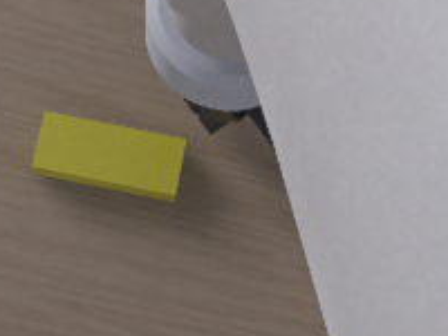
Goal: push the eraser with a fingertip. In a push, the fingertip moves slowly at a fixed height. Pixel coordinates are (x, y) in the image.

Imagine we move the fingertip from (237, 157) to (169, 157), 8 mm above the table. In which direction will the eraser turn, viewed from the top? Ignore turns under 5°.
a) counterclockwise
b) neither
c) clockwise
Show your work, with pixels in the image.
In the image, it goes mostly left.
The center of mass is at (109, 156).
The push's line passes through the center of mass.
Pushing left, through the center of mass, slides it with almost no turn.
Answer: b
